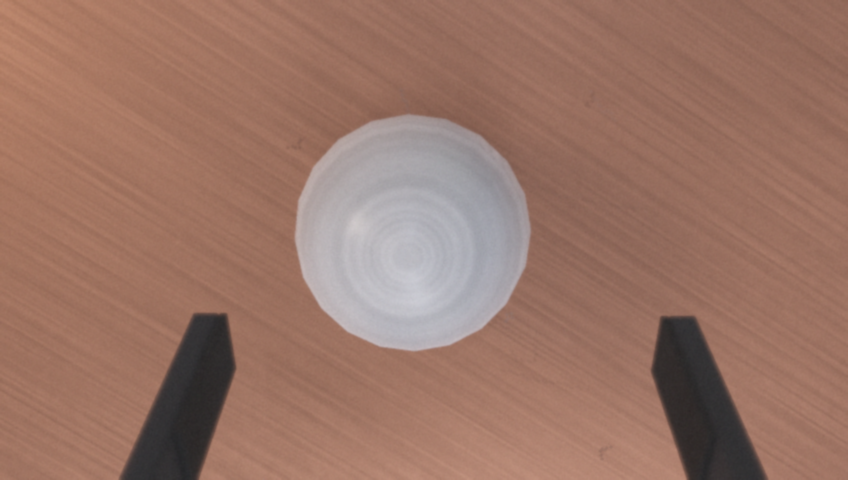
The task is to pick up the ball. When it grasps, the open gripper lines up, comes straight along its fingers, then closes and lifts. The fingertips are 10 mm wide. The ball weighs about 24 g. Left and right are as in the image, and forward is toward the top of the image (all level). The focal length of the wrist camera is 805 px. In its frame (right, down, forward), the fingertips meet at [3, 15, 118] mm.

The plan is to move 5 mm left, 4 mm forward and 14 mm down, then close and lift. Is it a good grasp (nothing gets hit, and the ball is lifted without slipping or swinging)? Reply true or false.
false

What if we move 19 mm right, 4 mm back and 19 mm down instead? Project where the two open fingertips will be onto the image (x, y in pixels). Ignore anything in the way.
[374, 330] and [741, 332]
